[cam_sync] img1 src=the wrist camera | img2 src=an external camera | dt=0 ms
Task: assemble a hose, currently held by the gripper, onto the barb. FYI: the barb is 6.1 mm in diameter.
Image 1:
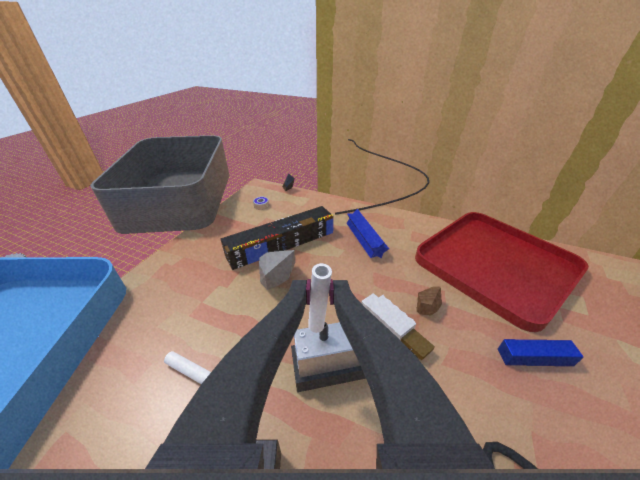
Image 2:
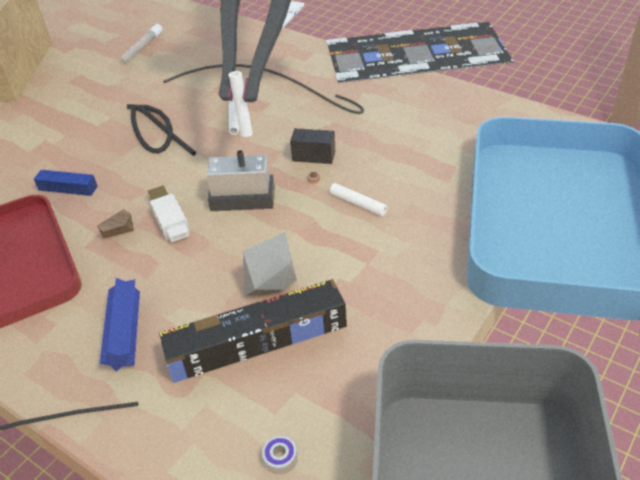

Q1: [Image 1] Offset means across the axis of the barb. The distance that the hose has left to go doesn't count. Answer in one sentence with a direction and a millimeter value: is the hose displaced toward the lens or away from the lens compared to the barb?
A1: It is displaced 8.5 mm toward the lens.
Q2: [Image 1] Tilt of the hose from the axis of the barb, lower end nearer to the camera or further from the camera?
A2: Further
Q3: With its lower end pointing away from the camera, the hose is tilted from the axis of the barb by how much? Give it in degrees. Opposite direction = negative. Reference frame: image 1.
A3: 6
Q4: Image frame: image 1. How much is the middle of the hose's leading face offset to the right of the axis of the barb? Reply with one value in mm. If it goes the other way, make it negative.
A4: -4.8
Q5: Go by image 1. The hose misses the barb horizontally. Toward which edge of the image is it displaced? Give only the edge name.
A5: left
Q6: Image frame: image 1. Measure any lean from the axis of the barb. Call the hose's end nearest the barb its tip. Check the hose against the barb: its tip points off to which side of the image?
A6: Left
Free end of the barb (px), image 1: (323, 324)
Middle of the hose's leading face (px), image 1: (316, 325)
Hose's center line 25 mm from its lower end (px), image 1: (318, 302)
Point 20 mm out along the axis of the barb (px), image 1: (324, 304)
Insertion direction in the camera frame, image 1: [0.00, 0.78, 0.62]
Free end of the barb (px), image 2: (239, 151)
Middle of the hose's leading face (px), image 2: (246, 134)
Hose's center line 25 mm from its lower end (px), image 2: (241, 105)
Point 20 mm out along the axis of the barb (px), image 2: (236, 130)
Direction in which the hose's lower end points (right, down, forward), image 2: [0.10, 0.79, 0.61]
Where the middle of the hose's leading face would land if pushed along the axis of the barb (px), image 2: (248, 145)
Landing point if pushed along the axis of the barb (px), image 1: (316, 336)
